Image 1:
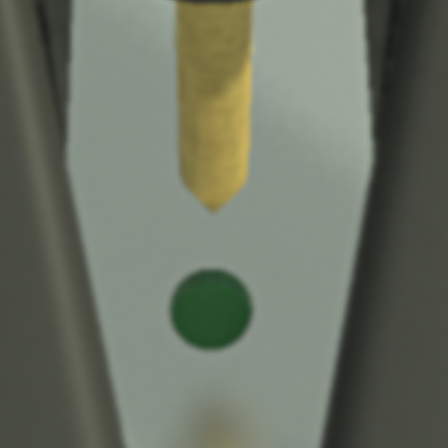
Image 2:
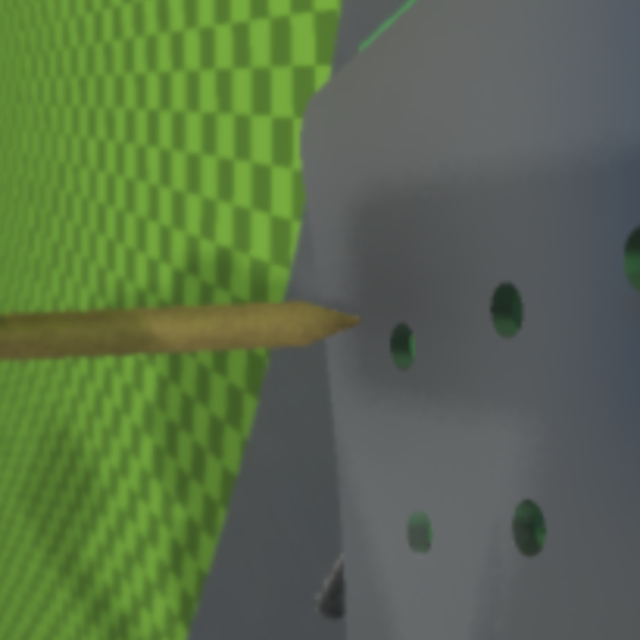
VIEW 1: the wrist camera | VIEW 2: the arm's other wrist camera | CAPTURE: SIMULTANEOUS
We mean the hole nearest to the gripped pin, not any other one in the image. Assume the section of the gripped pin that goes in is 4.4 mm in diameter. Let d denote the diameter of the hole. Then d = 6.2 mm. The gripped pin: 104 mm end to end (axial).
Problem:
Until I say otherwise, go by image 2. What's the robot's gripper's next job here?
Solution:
It's lined up and straight, so guide it straight in.
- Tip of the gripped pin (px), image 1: (213, 208)
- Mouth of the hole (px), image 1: (211, 309)
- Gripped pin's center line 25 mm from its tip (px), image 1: (213, 37)
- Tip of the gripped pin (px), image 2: (359, 321)
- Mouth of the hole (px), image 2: (506, 310)
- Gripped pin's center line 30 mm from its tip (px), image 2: (81, 333)
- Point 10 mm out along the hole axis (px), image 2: (434, 314)
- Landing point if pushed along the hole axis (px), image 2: (509, 312)
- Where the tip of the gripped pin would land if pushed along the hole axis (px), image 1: (214, 315)
